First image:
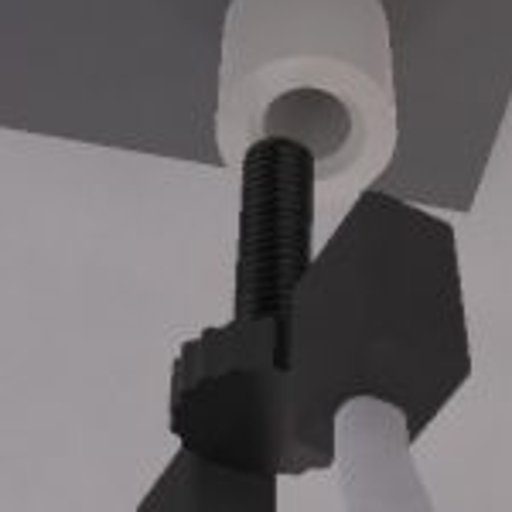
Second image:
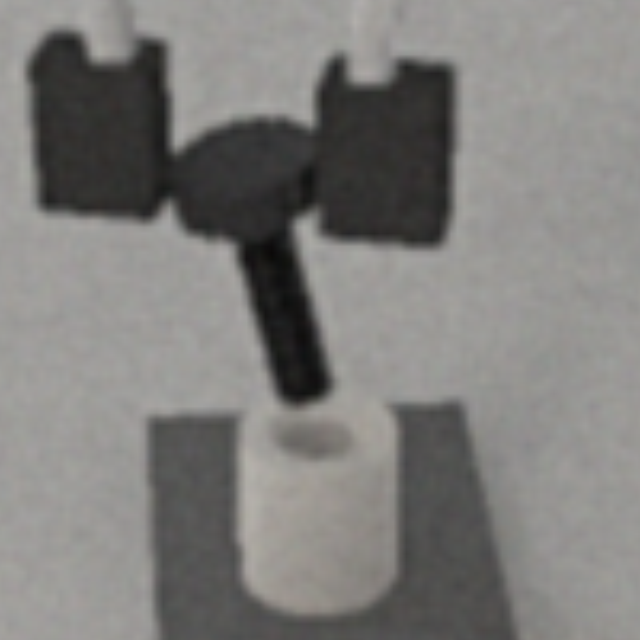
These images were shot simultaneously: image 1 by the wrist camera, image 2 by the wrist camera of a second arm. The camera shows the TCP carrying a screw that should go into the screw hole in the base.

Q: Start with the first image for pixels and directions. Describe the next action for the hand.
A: Tilt the screw's back end 12° towards the camera, pivoting on its tip. Shift the screw 2.3 mm right and 0.6 mm towards the camera. Then push it straight in.
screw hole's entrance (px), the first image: (306,133)
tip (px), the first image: (278,159)
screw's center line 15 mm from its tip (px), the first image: (272,303)
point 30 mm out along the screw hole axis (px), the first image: (308,375)
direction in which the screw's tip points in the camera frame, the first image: [0.03, -0.78, 0.62]
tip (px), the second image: (305,391)
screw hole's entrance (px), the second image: (318,430)
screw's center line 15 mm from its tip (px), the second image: (269,259)
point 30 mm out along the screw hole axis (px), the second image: (317,147)
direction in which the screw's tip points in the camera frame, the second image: [0.23, 0.80, 0.56]
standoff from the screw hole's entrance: 3.1 mm
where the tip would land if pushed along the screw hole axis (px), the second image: (305,418)
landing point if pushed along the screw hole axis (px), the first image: (279,138)
